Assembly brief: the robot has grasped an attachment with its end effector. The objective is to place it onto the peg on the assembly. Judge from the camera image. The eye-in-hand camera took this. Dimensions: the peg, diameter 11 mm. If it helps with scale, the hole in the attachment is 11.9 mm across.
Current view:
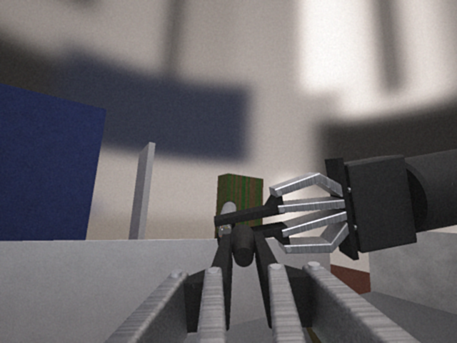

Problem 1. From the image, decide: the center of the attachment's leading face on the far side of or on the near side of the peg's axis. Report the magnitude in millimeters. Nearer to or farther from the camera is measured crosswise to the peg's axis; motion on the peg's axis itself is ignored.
3.1 mm to the near side
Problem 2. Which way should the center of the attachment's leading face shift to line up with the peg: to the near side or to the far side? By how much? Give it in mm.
3.1 mm to the far side
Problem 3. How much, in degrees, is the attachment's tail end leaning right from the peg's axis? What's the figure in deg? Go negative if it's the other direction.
0.0
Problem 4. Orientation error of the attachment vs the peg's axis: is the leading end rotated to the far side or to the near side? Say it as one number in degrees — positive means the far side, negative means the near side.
0.0
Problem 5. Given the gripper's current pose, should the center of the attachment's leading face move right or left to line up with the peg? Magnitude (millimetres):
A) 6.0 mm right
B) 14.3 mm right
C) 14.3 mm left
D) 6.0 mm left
C
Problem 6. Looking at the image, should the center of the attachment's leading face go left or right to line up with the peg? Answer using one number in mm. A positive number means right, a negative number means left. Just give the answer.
-14.3
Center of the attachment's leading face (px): (242, 236)
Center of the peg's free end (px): (224, 233)
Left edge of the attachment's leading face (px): (230, 235)
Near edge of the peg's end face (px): (225, 227)
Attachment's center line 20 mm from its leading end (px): (242, 245)
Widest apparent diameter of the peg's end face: 13 px
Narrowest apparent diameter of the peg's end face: 13 px
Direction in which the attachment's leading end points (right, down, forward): [0.04, -0.02, 1.00]
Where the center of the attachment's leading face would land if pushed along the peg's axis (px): (241, 230)
